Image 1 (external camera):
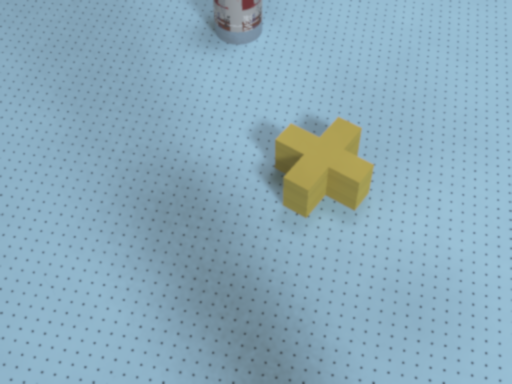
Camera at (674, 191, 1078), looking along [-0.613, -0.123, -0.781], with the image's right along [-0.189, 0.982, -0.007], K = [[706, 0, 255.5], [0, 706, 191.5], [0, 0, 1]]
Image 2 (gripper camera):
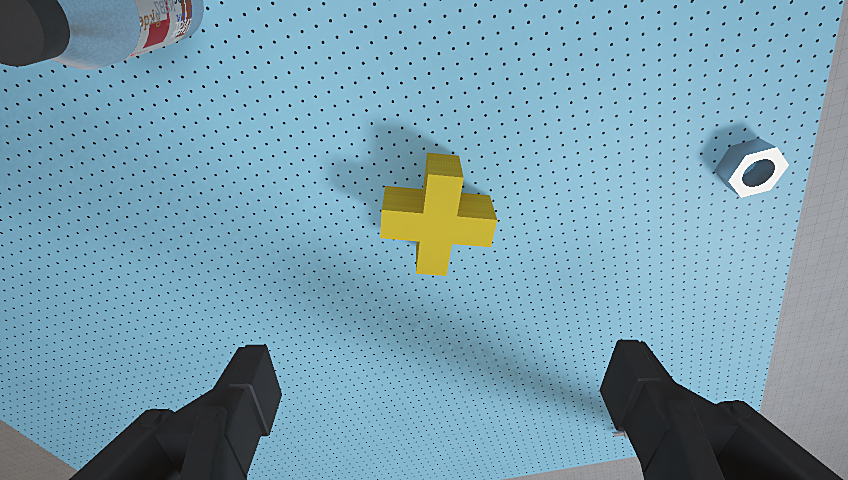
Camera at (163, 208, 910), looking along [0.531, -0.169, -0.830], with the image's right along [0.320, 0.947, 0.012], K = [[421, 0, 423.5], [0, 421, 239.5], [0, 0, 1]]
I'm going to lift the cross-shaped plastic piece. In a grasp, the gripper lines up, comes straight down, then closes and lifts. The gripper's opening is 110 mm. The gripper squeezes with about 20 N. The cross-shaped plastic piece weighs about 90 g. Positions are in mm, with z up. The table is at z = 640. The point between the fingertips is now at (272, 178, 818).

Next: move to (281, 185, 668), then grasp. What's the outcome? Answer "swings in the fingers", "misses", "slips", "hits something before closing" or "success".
success

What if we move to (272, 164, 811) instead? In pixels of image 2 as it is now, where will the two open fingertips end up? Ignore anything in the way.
(245, 363) and (558, 358)

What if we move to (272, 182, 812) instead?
(291, 353) and (613, 349)

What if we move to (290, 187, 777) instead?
(340, 312) and (595, 309)

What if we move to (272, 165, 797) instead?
(261, 332) and (552, 328)
